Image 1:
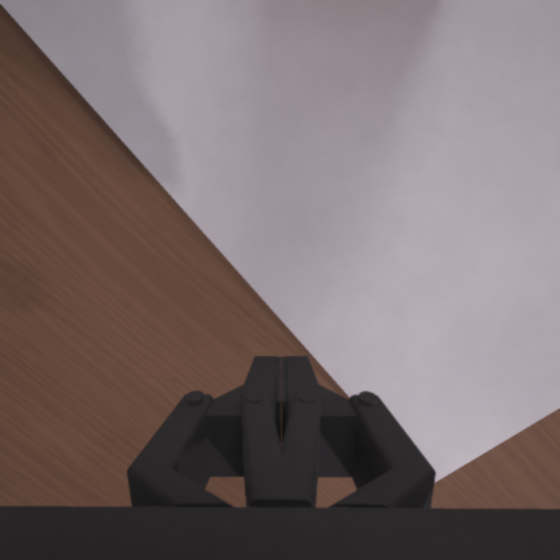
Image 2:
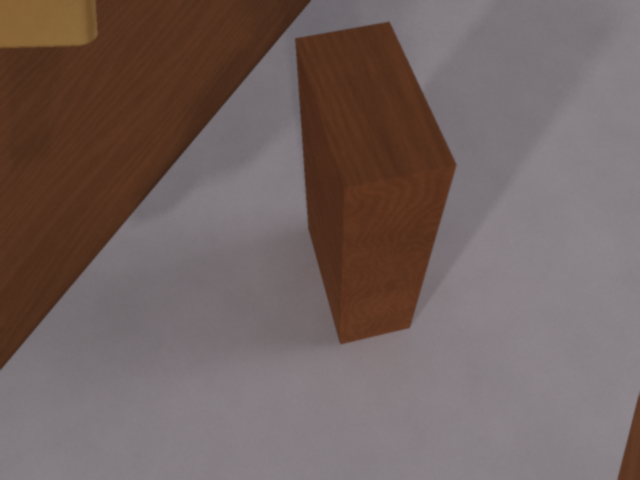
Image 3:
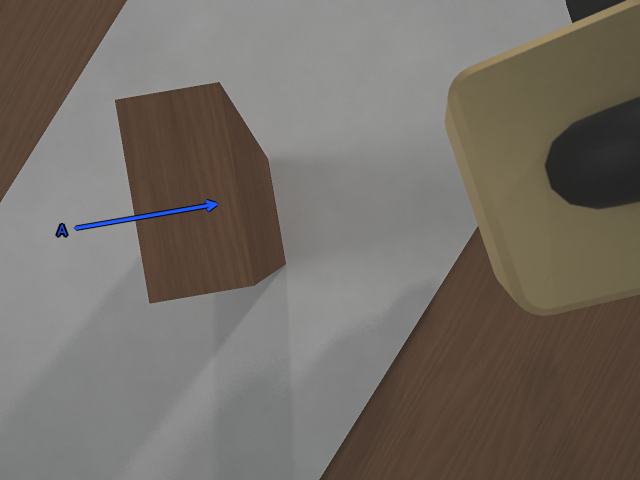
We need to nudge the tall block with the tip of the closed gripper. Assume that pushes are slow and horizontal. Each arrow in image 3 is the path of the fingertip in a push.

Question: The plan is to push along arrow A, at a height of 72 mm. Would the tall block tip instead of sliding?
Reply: Yes
